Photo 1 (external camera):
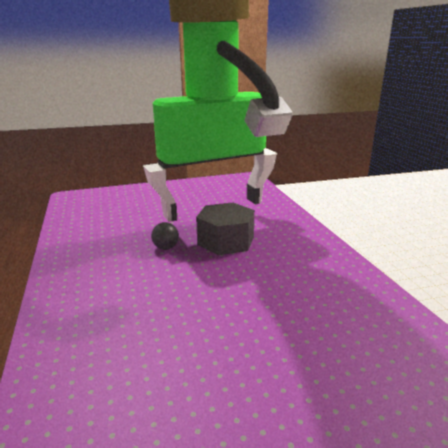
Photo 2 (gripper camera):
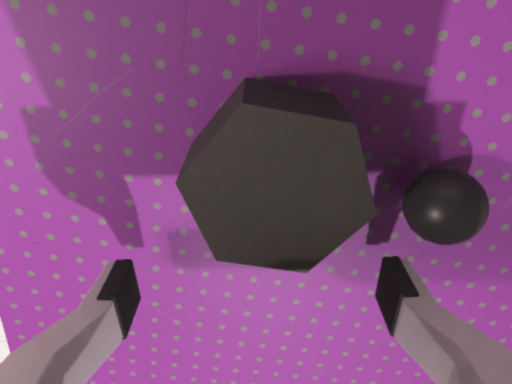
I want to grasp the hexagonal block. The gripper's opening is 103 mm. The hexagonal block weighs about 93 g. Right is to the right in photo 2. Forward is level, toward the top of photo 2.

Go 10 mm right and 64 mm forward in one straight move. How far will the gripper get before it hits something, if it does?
About 13 mm
